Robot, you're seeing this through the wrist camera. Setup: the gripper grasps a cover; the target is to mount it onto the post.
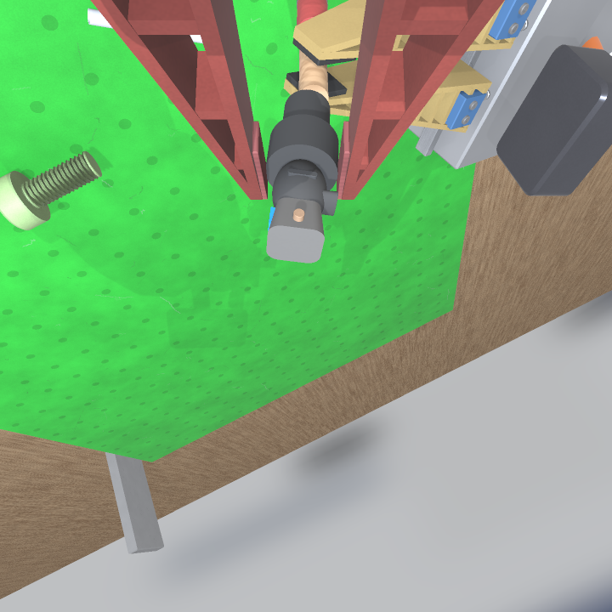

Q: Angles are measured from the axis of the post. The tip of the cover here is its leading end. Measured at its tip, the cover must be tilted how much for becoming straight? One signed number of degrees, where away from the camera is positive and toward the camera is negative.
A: +2.1°
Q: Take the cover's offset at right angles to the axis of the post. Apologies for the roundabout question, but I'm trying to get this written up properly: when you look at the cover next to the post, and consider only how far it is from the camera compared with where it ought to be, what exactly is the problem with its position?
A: It's too close to the camera
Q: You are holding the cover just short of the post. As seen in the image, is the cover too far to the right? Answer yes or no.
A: No
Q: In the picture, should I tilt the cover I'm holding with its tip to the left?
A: Yes
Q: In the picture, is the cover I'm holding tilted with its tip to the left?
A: No
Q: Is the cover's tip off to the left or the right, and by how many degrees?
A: The right, 3.5°
